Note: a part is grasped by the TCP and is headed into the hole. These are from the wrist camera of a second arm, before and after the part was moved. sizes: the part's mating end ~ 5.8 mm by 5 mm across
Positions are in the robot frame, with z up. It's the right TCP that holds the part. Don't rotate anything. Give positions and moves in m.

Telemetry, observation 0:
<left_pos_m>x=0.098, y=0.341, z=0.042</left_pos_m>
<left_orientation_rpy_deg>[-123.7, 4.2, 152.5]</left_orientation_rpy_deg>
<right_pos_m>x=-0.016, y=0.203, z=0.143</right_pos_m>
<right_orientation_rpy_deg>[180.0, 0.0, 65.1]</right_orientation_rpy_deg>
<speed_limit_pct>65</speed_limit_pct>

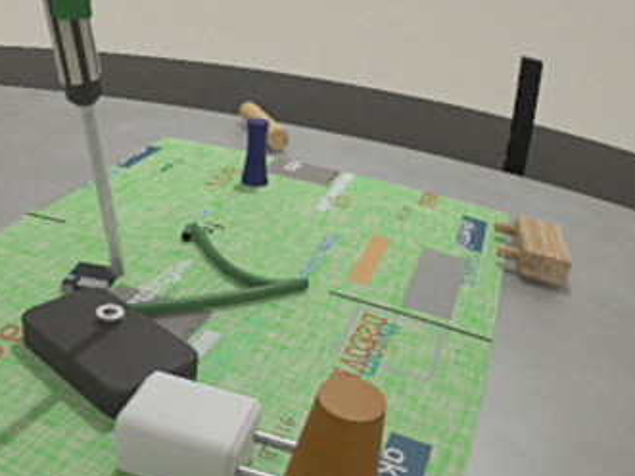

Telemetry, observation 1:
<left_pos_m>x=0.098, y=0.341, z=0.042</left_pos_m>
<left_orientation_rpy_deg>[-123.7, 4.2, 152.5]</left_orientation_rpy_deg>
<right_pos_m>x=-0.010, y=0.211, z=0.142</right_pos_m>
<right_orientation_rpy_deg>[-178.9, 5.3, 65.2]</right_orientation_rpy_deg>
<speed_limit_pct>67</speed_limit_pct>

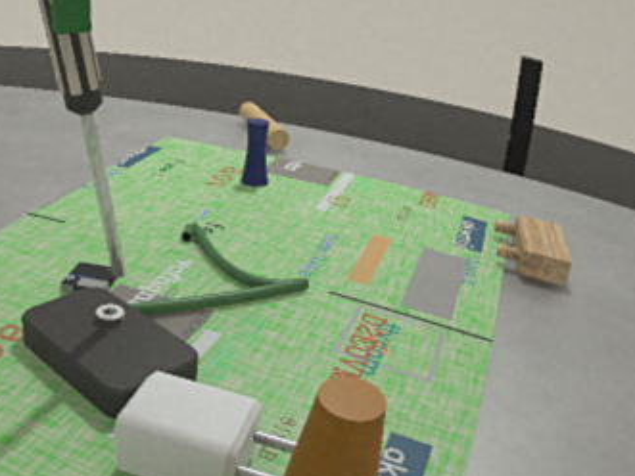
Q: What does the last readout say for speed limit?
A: 67%
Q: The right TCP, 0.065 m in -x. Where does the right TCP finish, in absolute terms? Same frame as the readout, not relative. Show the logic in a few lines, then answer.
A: Now at x=-0.010, y=0.211, z=0.142
Move by x=-0.065, y=0.000, z=0.000
x: -0.010 - 0.065 = -0.075
y: 0.211 + 0.000 = 0.211
z: 0.142 + 0.000 = 0.142
Final answer: x=-0.075, y=0.211, z=0.142
